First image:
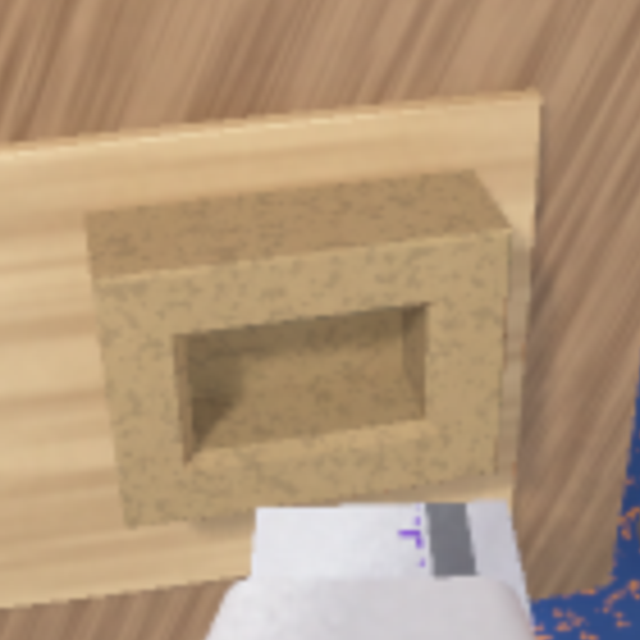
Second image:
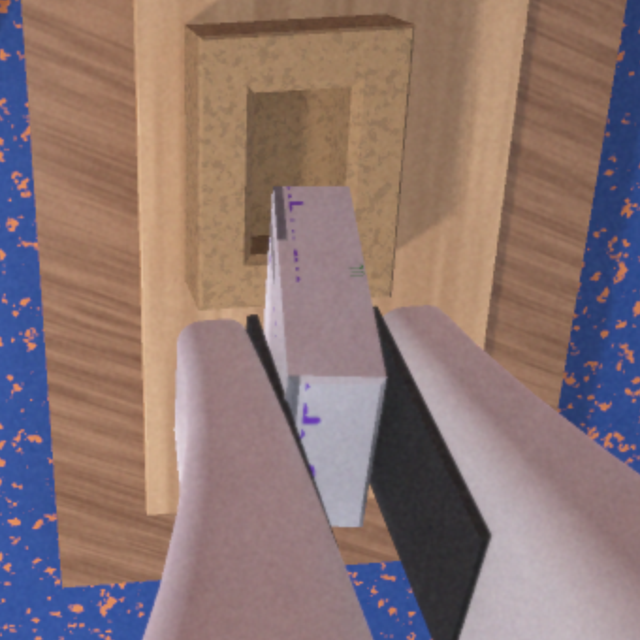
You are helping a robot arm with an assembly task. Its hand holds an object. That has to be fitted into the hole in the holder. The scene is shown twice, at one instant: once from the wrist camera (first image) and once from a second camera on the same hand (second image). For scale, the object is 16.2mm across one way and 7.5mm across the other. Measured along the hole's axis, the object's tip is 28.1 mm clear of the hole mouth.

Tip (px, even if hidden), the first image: (383, 549)
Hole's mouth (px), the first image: (312, 388)
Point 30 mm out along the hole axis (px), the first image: (401, 636)
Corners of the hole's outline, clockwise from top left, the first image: (186, 345), (431, 312), (427, 426), (196, 460)
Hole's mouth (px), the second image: (301, 175)
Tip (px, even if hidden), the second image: (304, 254)
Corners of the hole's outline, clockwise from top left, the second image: (256, 94), (354, 88), (344, 251), (252, 257)
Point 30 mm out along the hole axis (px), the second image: (374, 248)
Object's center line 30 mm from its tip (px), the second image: (325, 441)
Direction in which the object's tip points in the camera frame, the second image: [0.09, -0.63, 0.77]
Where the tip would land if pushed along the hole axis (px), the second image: (249, 185)
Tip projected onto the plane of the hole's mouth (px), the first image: (300, 324)

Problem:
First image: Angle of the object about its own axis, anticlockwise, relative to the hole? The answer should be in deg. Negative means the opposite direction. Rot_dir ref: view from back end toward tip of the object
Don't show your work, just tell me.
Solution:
0.0

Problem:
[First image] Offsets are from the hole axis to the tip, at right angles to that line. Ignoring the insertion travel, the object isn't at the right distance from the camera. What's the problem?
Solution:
It's too close to the camera.

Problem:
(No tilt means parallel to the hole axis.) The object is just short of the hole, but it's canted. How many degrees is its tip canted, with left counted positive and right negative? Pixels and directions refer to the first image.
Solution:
-9.3°

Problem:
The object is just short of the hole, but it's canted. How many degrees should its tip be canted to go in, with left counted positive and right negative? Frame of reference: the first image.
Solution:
+9.3°

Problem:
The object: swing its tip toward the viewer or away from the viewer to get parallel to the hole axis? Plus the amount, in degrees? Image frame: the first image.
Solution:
Toward, 13.0 degrees

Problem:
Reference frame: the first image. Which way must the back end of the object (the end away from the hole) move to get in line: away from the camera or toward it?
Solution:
Away from the camera

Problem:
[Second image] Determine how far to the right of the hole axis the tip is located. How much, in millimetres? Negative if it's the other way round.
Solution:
-6.7
